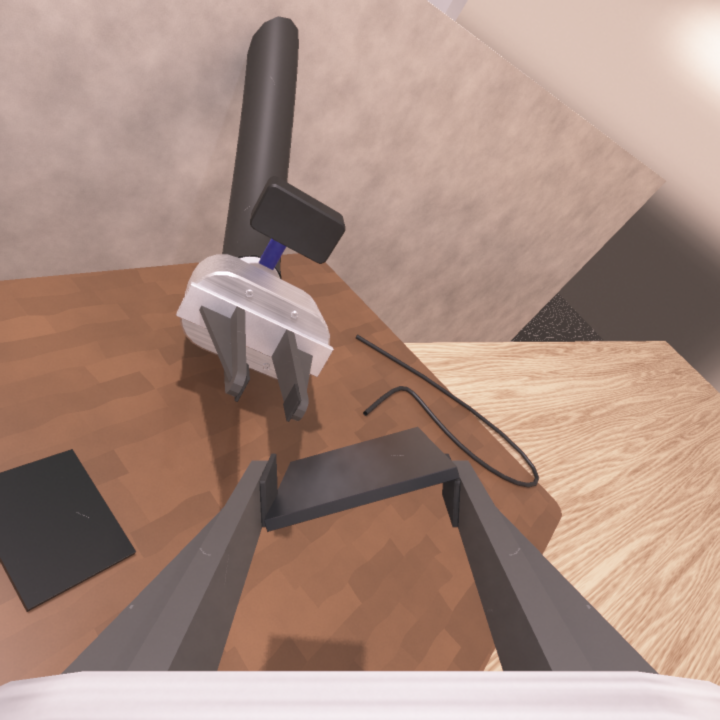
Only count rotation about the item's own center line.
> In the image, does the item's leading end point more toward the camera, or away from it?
Away
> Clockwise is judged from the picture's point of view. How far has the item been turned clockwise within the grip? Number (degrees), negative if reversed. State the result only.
-15
